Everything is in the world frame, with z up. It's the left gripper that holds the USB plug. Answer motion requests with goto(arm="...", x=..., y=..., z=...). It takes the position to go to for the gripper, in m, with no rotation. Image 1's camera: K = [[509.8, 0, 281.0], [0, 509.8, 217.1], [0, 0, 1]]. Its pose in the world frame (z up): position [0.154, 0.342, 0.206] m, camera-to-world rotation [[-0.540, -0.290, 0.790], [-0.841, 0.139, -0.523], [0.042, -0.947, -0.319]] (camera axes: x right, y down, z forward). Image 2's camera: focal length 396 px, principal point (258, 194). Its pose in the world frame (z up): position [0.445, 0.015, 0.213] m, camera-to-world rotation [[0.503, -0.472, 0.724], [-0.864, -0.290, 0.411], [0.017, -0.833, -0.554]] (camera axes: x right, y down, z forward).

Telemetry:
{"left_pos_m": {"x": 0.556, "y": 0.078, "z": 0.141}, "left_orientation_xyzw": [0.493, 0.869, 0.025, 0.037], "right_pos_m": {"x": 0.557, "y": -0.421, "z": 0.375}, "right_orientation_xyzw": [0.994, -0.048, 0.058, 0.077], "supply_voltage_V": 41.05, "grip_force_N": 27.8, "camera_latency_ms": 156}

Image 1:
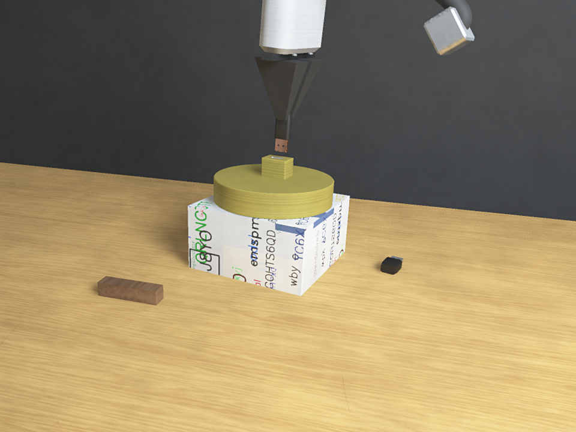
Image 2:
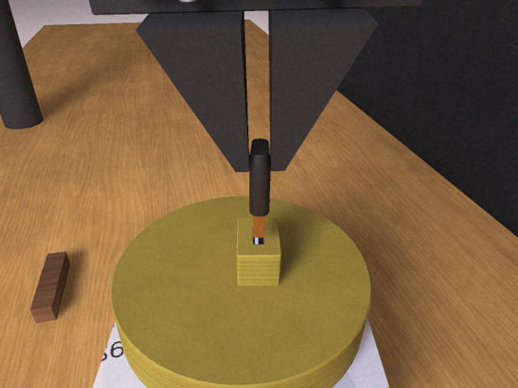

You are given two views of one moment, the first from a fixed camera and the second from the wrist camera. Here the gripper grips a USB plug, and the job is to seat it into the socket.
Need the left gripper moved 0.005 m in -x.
goto(arm="left", x=0.551, y=0.078, z=0.141)
